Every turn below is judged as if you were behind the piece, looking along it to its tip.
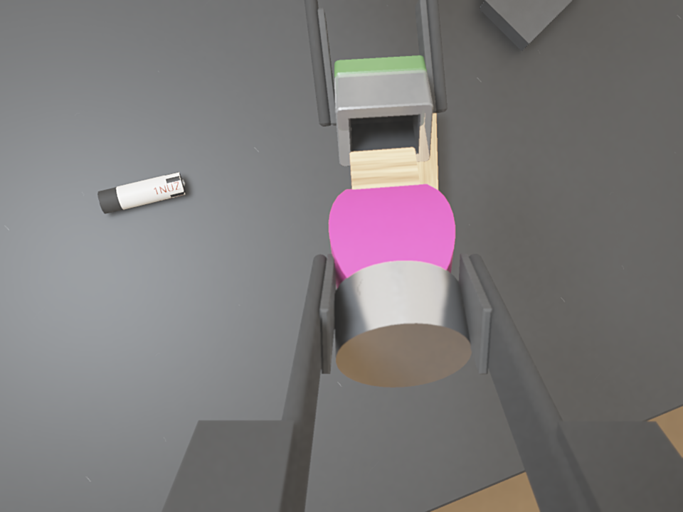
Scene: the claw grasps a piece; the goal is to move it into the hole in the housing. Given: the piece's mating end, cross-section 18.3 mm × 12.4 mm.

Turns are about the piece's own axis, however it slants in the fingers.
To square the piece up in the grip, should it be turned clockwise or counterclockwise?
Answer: Clockwise
